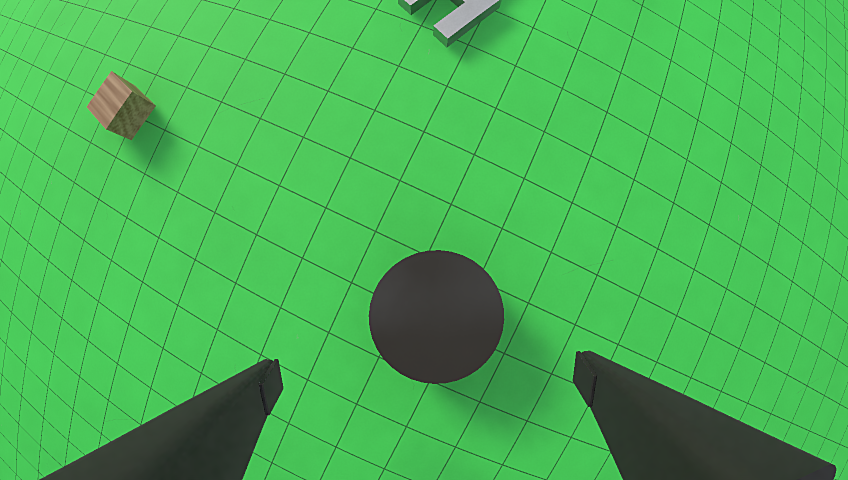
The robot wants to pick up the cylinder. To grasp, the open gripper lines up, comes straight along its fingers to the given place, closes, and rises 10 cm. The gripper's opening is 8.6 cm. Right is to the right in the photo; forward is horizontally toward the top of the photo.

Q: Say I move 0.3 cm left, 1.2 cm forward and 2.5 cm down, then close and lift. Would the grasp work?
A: Yes

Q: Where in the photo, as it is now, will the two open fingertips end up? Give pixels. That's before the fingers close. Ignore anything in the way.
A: [294, 321] and [543, 315]
